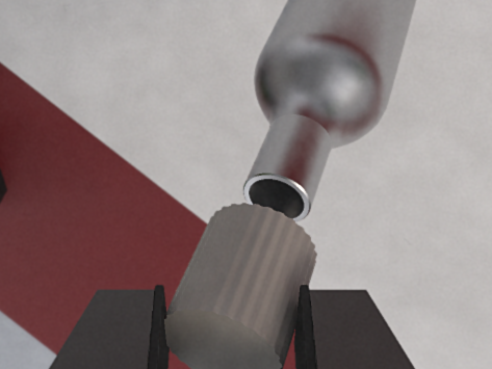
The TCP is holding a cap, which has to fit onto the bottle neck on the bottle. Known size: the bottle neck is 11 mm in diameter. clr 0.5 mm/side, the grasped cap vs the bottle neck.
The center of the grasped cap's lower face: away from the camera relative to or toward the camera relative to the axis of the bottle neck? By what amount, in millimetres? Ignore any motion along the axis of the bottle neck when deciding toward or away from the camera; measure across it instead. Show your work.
Leading end at [261, 243], bottle neck at [276, 199]
Gap along the axis ≈ 9.4 mm
Pushed straight on, it lands at [279, 196]
Its miss has a component of 4.1 px toward the camera
Scale that way ≈ 4.14 px/mm
Offset = 4.1 / 4.14 = 1.0 mm
=> Toward, 1.0 mm
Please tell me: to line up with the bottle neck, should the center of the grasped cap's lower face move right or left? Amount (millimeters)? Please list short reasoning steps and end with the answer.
Leading end at [261, 243], bottle neck at [276, 199]
Gap along the axis ≈ 9.4 mm
Pushed straight on, it lands at [279, 196]
Its miss has a component of 2.1 px right
Scale that way ≈ 6.48 px/mm
Offset = 2.1 / 6.48 = 0.3 mm
=> Left, 0.3 mm
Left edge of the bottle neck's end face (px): [243, 186]
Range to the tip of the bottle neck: 11.6 cm
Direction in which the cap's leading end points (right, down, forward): [0.33, -0.60, 0.73]
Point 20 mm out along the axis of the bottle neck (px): [234, 306]
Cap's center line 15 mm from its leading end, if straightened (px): [227, 331]
